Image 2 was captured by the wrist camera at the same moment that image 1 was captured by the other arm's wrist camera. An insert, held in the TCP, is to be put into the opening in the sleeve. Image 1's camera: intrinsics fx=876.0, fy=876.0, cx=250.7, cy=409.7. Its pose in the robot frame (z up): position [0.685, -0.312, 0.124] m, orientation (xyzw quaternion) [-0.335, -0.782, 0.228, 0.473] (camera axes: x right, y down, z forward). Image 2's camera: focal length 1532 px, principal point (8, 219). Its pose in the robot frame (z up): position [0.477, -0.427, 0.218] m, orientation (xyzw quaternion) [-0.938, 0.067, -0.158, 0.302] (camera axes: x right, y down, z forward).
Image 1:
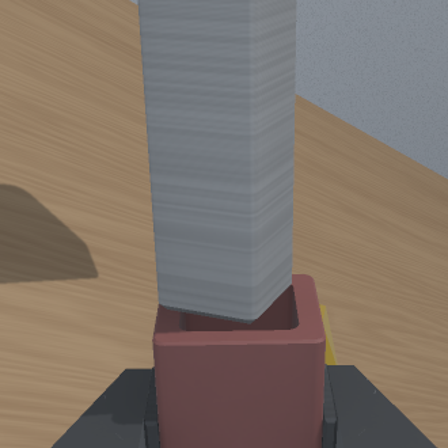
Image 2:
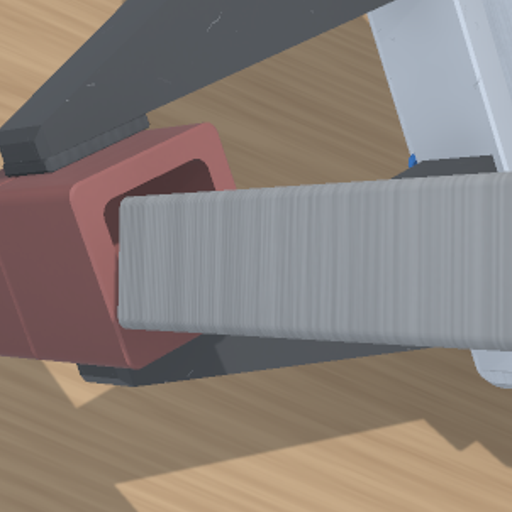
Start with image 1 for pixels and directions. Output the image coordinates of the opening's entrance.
(238, 305)
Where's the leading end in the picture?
(226, 298)
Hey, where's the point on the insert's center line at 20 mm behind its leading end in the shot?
(223, 169)
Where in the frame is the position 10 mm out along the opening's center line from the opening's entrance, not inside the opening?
(237, 242)
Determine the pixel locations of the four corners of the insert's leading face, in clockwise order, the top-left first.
(165, 309), (205, 276), (285, 288), (250, 324)
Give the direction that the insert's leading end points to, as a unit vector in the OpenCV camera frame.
[0.01, 0.86, 0.52]
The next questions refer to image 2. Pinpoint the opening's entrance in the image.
(174, 243)
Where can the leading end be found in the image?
(166, 263)
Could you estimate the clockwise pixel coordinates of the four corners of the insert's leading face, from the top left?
(122, 206), (211, 210), (209, 319), (120, 319)
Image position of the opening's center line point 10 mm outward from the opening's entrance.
(225, 242)
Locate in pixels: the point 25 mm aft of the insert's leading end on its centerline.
(303, 263)
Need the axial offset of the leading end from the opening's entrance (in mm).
0.1
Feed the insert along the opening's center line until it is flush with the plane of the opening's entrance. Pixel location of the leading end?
(165, 263)
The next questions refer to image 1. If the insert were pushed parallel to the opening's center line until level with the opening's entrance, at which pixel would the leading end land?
(226, 299)
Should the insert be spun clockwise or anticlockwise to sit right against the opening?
anticlockwise
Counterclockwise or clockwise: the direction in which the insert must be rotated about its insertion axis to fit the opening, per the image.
counterclockwise
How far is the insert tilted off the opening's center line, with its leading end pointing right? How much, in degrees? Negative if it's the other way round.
0
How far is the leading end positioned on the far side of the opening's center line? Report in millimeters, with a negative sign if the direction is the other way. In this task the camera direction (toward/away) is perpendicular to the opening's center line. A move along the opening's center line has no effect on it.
+2.3
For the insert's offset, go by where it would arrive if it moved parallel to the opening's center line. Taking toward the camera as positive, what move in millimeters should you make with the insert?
2.3 mm
